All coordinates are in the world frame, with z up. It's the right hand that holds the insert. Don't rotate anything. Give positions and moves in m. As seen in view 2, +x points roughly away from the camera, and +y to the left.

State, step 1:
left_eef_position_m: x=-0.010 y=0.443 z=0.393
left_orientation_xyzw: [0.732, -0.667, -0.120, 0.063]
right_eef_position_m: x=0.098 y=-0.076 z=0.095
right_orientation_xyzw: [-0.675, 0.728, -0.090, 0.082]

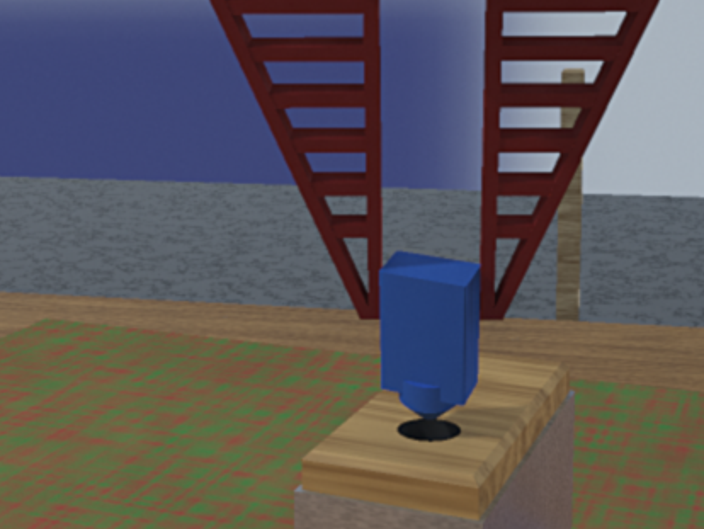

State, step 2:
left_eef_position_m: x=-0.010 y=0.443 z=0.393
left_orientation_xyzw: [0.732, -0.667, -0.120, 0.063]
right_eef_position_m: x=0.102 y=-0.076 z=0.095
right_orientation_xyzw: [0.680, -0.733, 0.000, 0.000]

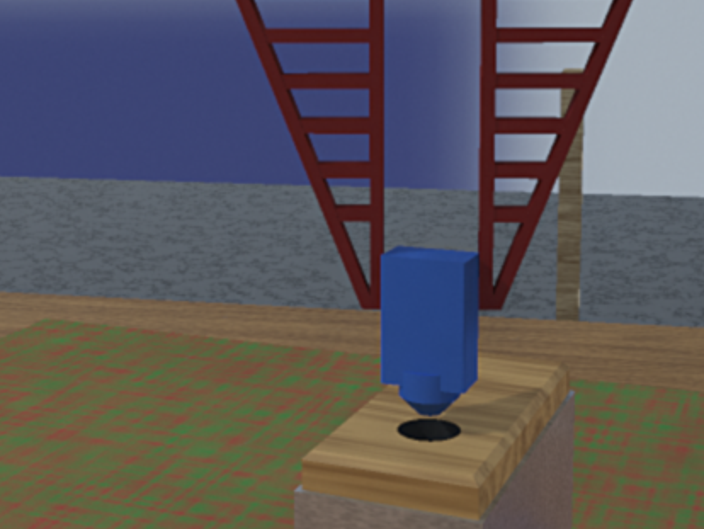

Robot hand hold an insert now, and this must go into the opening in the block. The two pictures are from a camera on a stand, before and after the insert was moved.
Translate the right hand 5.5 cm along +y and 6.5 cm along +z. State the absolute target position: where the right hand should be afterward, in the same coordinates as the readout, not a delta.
x=0.102 y=-0.021 z=0.160

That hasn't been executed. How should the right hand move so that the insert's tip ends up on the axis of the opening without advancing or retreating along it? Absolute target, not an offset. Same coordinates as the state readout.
x=0.102 y=-0.076 z=0.095

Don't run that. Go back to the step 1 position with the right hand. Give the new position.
x=0.098 y=-0.076 z=0.095

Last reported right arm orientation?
[0.680, -0.733, 0.000, 0.000]
